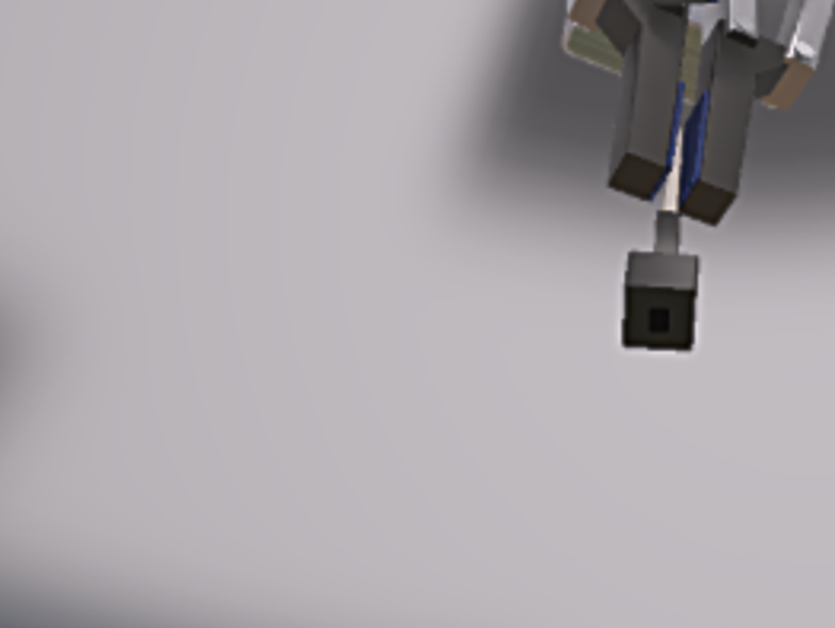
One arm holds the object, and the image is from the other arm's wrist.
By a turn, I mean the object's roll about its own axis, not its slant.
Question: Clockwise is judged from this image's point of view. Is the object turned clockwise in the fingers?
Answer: no
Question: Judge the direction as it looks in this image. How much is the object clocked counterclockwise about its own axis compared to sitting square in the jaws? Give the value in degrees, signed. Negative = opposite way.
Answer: 22
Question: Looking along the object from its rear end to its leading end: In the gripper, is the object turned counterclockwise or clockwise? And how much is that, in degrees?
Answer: clockwise, 22°
